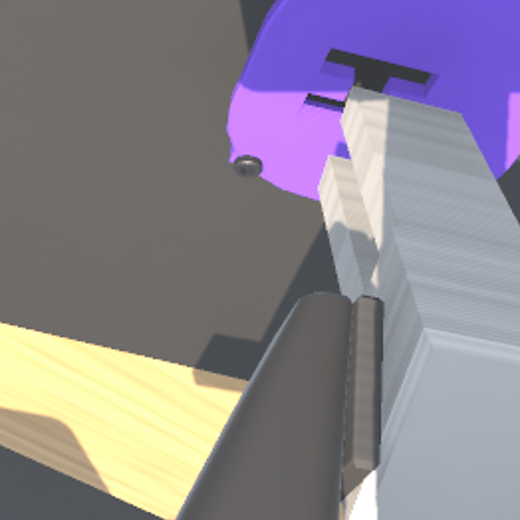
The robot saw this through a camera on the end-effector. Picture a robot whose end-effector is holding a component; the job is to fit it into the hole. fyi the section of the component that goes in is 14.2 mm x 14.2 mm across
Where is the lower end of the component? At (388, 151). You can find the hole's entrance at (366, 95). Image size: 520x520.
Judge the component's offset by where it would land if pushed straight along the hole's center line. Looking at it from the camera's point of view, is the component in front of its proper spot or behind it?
front

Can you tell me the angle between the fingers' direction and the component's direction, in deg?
31.8°

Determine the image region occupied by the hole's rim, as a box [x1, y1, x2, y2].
[300, 47, 435, 139]

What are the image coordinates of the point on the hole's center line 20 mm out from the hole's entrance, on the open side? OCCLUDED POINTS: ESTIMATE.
(363, 225)

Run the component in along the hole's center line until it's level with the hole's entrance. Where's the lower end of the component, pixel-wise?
(389, 90)

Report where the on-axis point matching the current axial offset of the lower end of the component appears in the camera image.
(365, 156)

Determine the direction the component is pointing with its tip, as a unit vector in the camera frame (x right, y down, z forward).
[-0.14, -0.42, 0.90]

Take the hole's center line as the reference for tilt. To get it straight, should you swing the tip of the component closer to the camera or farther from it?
closer

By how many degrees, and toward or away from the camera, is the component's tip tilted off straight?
28.7 degrees, away from the camera.

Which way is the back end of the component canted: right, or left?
It's canted right.

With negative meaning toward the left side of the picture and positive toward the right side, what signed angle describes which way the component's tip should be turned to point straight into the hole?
+8.6°

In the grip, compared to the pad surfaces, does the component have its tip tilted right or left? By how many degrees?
Right, 1.0°
